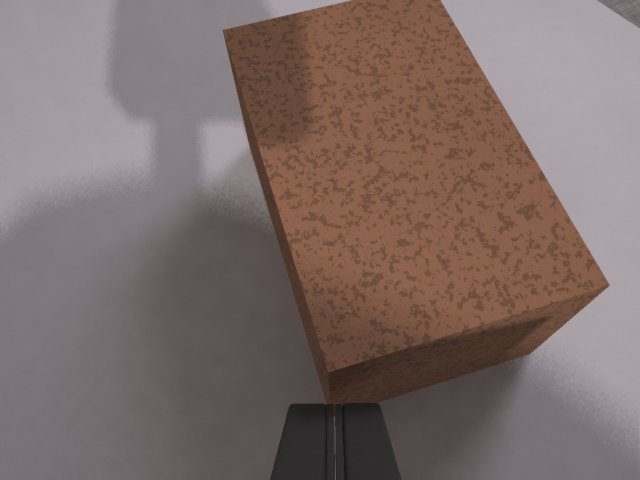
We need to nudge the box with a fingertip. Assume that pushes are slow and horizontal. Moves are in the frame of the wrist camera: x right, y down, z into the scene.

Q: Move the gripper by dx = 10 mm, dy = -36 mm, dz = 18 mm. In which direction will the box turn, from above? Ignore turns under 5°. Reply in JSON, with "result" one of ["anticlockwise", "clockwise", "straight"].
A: {"result": "straight"}

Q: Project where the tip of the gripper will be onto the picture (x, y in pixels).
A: [373, 257]
